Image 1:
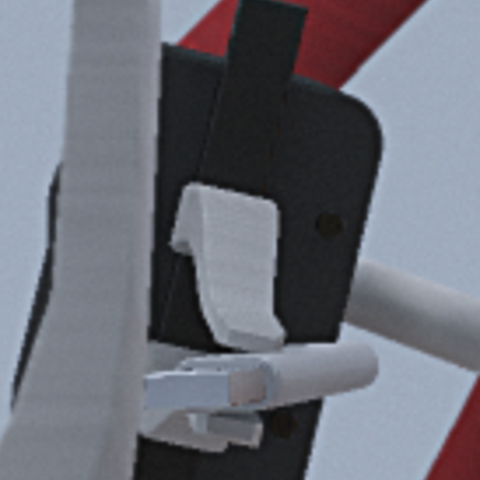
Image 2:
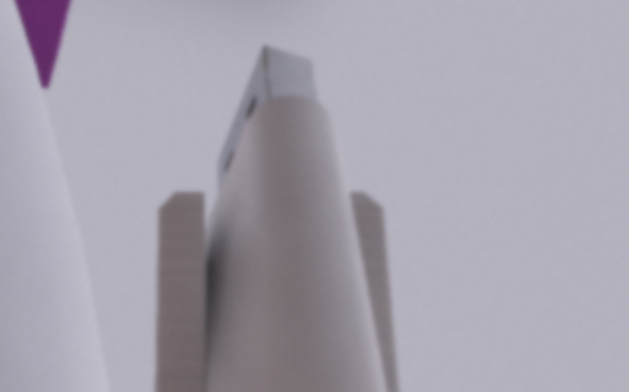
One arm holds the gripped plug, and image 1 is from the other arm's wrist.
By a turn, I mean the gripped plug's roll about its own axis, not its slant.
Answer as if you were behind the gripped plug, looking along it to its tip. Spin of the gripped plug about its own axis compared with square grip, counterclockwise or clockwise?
clockwise
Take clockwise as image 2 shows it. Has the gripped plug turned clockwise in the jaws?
yes
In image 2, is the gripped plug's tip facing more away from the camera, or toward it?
away
